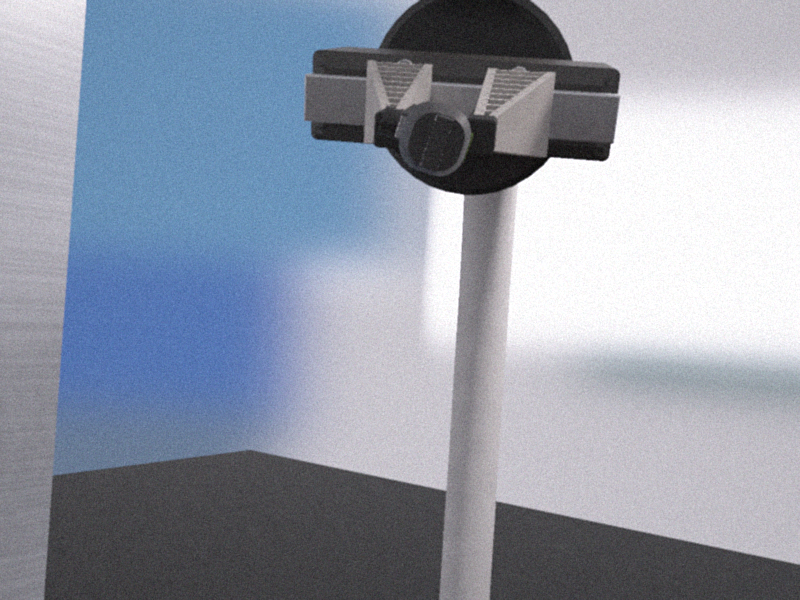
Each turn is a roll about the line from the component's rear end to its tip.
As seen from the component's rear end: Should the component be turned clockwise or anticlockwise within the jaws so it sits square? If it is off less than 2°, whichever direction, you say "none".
clockwise
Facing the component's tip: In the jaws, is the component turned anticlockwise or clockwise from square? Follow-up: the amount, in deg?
14° clockwise
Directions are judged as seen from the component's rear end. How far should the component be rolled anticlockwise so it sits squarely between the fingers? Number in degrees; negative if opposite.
-14
